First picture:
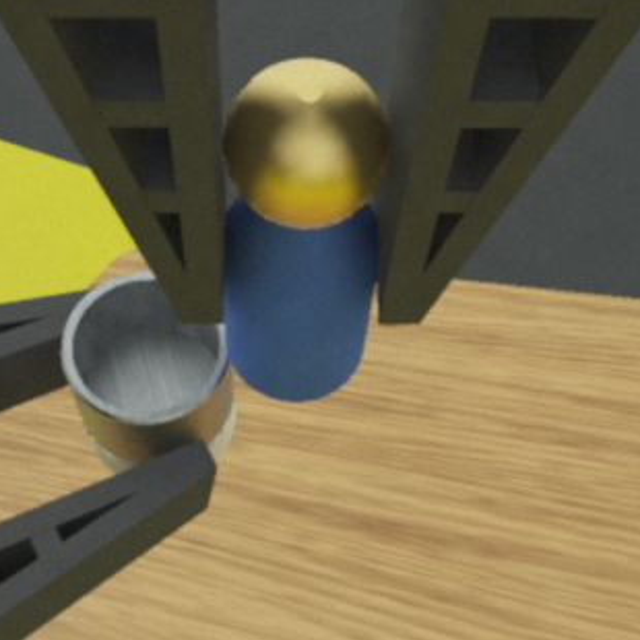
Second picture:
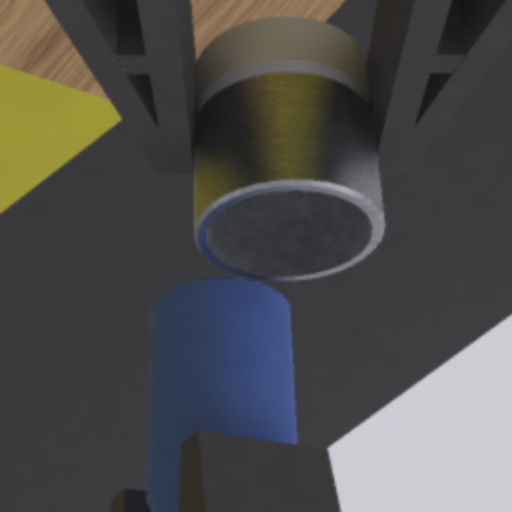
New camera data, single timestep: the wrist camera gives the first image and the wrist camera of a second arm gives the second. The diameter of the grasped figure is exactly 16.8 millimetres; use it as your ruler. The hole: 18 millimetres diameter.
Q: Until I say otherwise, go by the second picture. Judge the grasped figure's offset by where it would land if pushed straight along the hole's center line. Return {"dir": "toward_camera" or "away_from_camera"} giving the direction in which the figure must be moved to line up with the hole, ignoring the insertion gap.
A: {"dir": "toward_camera"}
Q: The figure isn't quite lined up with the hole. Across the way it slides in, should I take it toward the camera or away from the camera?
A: toward
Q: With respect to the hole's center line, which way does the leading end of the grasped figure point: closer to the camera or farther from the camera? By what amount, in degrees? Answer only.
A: 0.0 degrees
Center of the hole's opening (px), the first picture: (146,344)
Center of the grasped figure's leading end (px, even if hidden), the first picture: (295,340)
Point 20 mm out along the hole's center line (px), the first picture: (129,259)
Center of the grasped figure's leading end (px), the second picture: (220,308)
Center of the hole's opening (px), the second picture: (289,236)
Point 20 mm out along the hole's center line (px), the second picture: (299,411)
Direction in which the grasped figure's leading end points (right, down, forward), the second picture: [-0.03, -0.85, 0.52]
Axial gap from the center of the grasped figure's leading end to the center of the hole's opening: 0.1 mm
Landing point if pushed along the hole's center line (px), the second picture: (220,307)
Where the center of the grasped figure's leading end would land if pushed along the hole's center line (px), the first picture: (294,341)
